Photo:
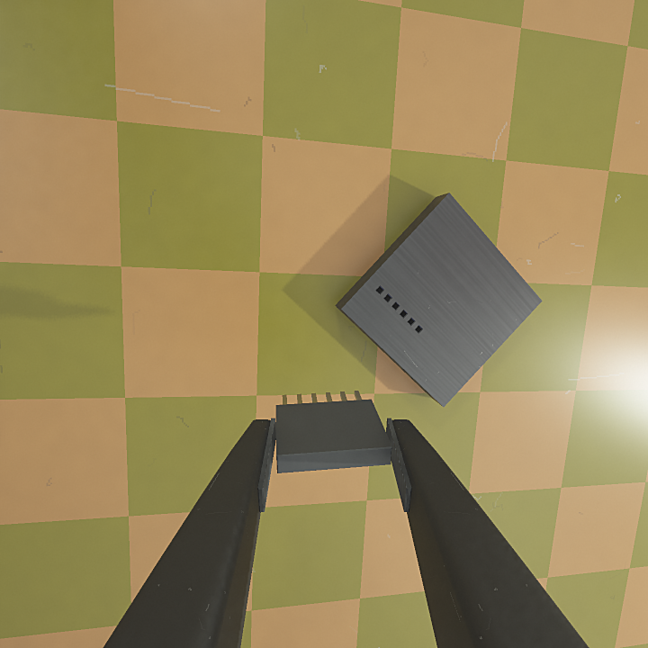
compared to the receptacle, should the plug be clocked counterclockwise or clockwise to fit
clockwise
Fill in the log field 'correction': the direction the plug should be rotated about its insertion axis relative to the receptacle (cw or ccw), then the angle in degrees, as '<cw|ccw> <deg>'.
cw 45
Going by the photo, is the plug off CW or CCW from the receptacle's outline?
It's off 45° CCW.
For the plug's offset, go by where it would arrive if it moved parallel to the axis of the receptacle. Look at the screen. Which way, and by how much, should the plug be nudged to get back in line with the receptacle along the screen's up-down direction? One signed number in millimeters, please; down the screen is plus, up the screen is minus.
-25.1 mm
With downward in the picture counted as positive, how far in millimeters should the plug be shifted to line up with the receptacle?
-25.1 mm
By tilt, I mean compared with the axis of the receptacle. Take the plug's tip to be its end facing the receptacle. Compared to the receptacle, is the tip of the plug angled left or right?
Right.
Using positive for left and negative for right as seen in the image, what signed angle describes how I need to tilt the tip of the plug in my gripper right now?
3°
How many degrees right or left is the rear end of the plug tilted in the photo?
3° left.
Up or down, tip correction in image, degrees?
Down 11°
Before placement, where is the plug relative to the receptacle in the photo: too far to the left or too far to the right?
It's too far to the left.
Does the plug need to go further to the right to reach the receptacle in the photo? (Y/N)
Y
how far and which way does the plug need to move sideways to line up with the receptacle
40.2 mm right
